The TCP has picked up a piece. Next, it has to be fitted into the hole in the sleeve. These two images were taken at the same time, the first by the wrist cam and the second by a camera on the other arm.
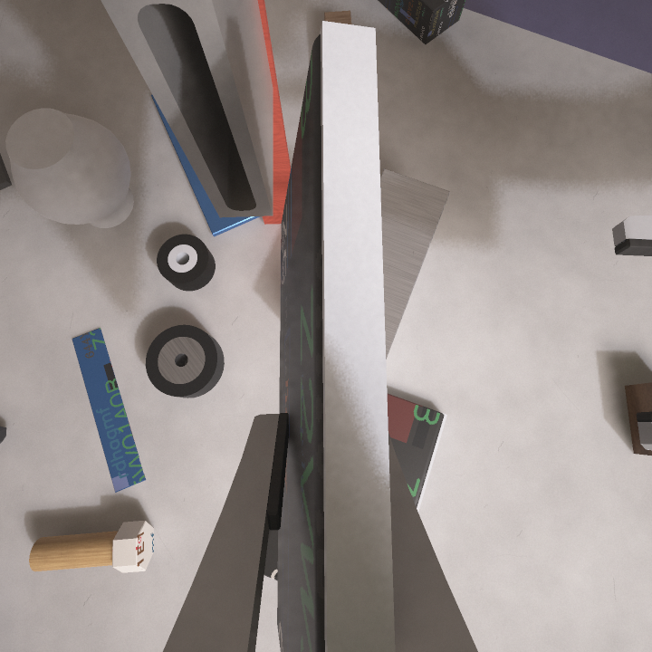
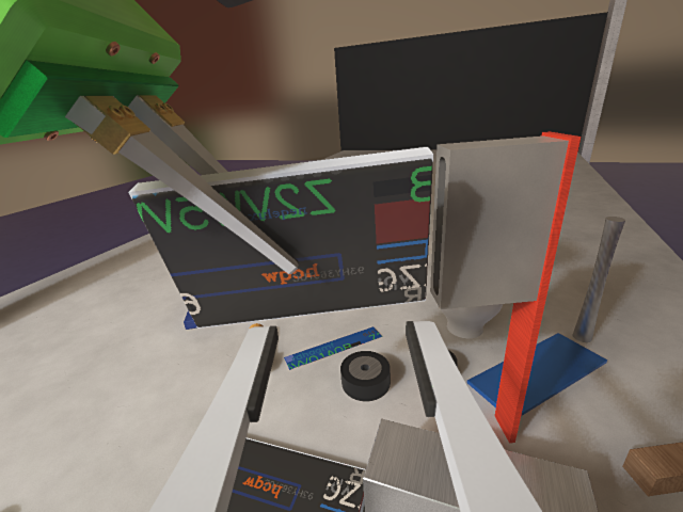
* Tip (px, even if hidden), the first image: x=312, y=164
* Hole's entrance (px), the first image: x=215, y=141
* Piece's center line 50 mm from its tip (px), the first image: x=312, y=351
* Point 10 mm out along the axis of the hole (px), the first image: x=214, y=171
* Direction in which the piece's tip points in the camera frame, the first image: [-0.01, -0.99, 0.16]
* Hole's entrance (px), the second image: x=438, y=231
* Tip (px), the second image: x=426, y=234
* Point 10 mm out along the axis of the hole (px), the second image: x=422, y=232
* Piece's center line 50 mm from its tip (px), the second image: x=327, y=246
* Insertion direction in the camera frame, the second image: [1.00, -0.09, 0.02]
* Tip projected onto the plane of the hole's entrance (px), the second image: x=458, y=231
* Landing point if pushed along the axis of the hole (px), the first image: x=311, y=111
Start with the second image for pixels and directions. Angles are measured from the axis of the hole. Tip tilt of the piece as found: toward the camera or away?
As found, the tip is tilted 2° toward the camera.
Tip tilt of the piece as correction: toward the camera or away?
As correction, the tip should be tilted 2° away from the camera.
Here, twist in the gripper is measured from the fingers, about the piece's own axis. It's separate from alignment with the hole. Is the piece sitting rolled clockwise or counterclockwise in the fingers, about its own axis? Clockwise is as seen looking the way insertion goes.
Clockwise
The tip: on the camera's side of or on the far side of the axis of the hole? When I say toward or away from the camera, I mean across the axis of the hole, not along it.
Camera's side
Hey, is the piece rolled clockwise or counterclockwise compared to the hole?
Clockwise
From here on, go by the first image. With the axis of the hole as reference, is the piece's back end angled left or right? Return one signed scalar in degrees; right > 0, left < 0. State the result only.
-1
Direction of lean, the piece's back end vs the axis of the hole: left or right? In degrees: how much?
Left, 1°
